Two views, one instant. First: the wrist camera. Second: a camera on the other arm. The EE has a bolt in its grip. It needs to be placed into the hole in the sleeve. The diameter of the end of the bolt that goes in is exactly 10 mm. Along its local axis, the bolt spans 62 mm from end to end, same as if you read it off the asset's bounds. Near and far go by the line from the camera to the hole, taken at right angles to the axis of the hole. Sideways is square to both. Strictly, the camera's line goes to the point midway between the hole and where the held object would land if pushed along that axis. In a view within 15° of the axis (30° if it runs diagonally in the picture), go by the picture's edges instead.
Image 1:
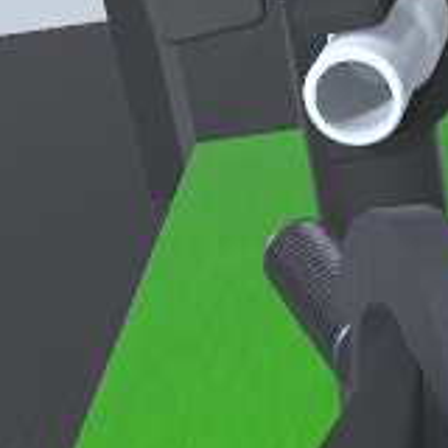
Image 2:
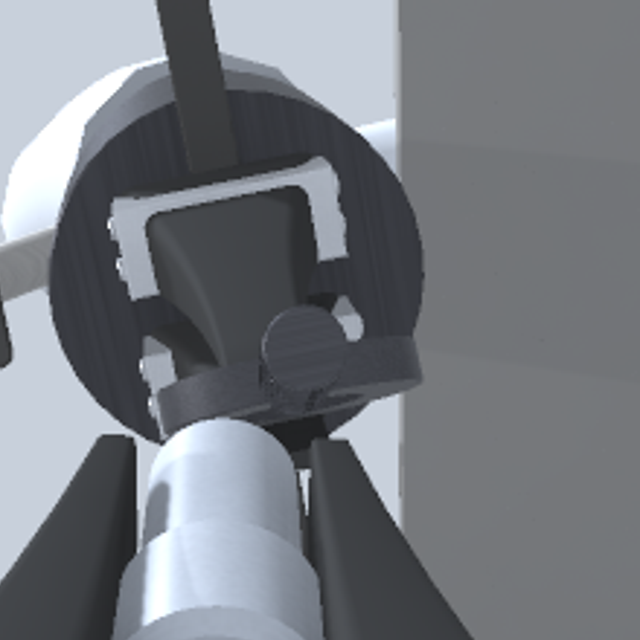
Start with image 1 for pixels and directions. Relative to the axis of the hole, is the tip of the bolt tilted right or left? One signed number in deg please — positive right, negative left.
-21.4

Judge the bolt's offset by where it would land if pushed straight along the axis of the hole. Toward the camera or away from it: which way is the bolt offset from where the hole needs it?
Away

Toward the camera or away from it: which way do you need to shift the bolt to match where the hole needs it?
Toward

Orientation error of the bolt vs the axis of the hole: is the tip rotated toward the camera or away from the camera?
Away

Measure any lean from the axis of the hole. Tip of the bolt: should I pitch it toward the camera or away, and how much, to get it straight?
Toward, 18.2°
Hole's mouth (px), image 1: (353, 98)
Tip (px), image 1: (301, 255)
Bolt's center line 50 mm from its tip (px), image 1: (442, 433)
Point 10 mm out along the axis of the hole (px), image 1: (339, 124)
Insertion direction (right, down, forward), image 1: [0.13, -0.47, 0.88]
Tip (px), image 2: (305, 347)
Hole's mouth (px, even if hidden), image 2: (223, 484)
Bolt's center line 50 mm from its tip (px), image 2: (287, 393)
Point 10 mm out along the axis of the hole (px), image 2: (224, 442)
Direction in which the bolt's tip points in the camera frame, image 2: [-0.01, -0.06, -1.00]
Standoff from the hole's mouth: 30.3 mm
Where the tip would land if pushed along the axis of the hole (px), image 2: (317, 459)
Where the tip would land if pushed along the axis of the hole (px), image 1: (347, 161)
